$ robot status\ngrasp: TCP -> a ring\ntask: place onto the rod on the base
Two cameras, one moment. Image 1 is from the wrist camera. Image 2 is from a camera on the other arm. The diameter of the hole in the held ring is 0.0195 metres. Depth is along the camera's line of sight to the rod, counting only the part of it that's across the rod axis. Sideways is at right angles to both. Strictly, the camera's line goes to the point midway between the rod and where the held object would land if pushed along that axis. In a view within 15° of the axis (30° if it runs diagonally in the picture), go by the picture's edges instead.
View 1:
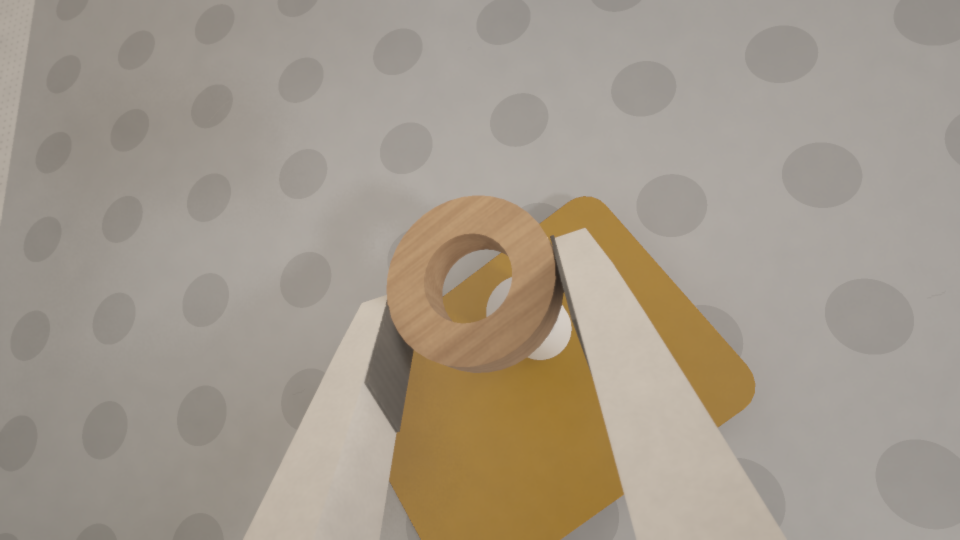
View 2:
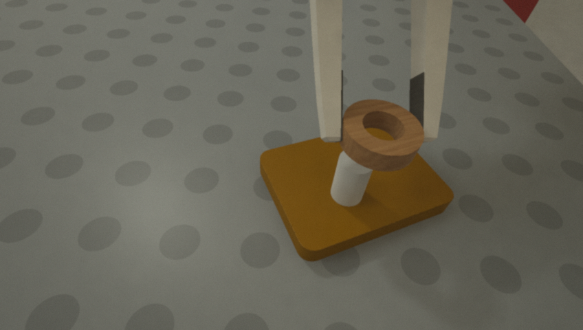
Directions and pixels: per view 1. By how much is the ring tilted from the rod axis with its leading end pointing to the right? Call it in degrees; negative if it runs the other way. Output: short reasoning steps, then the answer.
Leading end at (482, 290)
10 mm back along its center line: (468, 278)
If it were straight, that would be at (470, 279)
The difference has a component of 2.0 px to the left
At about 4.59 px/mm, that's 2.0 / 4.59 = 0.4 mm
Its rear end leans asin(0.4 / 10) = 2° that way, so its leading end points to the right
Final answer: 2

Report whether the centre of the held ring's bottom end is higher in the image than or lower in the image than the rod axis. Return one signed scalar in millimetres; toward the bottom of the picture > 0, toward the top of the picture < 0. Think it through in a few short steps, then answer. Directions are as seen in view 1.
Leading end at (482, 290), rod at (522, 311)
Gap along the axis ≈ 16.6 mm
Pushed straight on, it lands at (499, 304)
Its miss has a component of 7.5 px toward the top of the picture
Scale that way ≈ 3.88 px/mm
Offset = 7.5 / 3.88 = 1.9 mm
Final answer: -1.9

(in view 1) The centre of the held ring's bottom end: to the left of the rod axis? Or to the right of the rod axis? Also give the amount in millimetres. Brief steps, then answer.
Leading end at (482, 290), rod at (522, 311)
Gap along the axis ≈ 16.6 mm
Pushed straight on, it lands at (499, 304)
Its miss has a component of 23.0 px to the left
Scale that way ≈ 3.88 px/mm
Offset = 23.0 / 3.88 = 5.9 mm
Final answer: 5.9 mm left
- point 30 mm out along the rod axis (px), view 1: (494, 283)
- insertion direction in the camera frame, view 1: [0.26, 0.26, 0.93]
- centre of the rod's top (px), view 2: (356, 160)
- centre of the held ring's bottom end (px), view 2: (376, 141)
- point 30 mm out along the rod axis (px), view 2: (371, 115)
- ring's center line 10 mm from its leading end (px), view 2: (383, 126)
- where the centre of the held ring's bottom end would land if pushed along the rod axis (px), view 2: (367, 165)

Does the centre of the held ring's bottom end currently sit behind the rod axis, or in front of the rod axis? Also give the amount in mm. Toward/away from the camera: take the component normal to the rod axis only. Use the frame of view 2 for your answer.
0.9 mm in front

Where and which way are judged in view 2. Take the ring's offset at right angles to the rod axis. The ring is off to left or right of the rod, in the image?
Right

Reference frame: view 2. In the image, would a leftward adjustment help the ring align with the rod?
Yes
